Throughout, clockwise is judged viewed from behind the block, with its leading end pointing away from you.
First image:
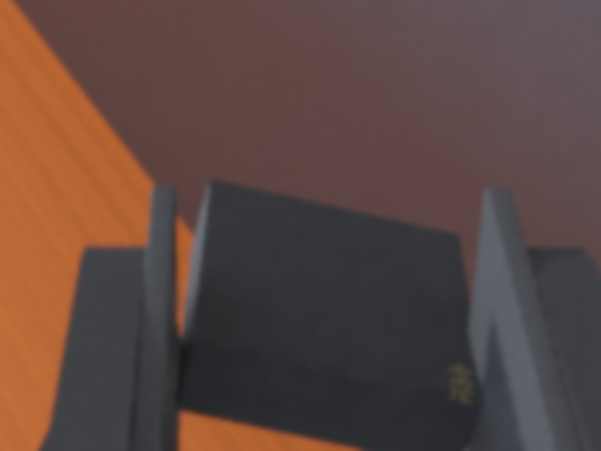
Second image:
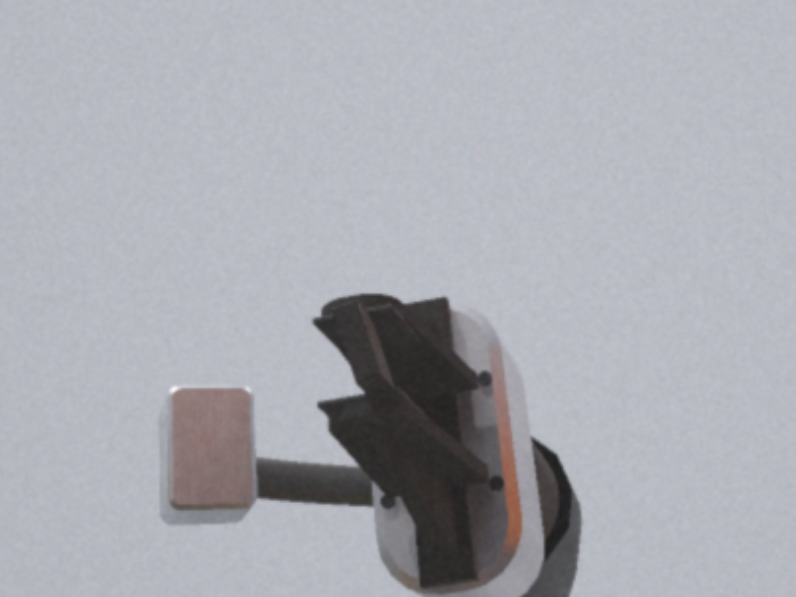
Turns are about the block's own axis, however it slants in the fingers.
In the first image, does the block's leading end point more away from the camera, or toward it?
Away
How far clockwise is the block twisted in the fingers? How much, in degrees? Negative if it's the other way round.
12.9
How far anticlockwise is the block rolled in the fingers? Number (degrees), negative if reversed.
-12.9
